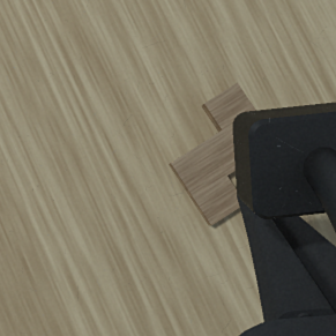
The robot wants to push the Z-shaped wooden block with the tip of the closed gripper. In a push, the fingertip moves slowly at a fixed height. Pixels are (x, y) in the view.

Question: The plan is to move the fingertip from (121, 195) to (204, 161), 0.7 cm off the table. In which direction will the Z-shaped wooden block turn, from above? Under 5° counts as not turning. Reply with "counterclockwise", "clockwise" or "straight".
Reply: straight
